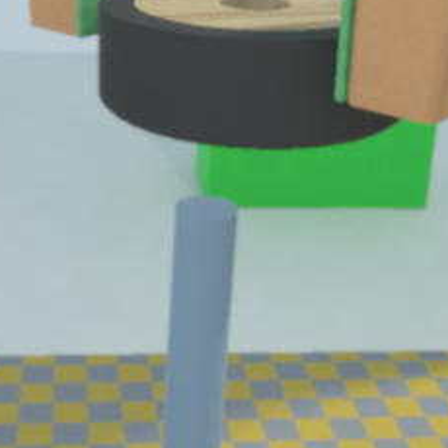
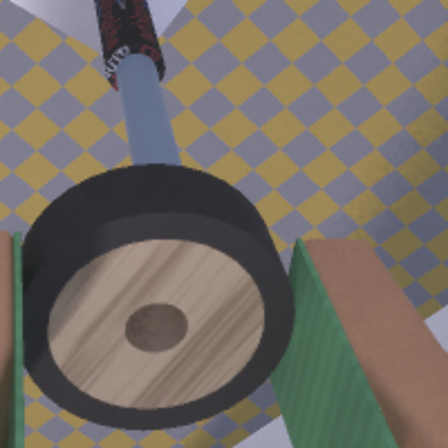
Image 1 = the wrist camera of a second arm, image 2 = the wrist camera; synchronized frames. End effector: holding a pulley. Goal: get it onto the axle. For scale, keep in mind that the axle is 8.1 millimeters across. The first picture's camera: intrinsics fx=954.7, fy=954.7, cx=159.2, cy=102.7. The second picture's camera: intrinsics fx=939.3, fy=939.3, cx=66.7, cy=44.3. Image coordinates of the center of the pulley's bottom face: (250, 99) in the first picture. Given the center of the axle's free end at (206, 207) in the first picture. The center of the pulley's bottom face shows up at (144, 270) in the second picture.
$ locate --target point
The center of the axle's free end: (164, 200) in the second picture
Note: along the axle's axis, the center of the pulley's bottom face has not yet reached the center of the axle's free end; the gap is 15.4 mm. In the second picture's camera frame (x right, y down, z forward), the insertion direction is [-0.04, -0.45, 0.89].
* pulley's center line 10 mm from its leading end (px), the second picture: (154, 318)
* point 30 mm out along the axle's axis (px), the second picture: (195, 338)
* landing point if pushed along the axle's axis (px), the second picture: (133, 205)
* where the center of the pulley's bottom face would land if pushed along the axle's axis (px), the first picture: (242, 216)
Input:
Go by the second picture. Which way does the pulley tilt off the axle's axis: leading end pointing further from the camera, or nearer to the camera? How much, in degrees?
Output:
1 deg further
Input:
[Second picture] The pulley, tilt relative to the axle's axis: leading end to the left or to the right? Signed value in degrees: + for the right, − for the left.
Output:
-1
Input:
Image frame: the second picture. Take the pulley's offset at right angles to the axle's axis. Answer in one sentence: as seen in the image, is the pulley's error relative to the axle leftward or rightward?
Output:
Its error is leftward.
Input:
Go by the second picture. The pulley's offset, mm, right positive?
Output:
-5.0 mm
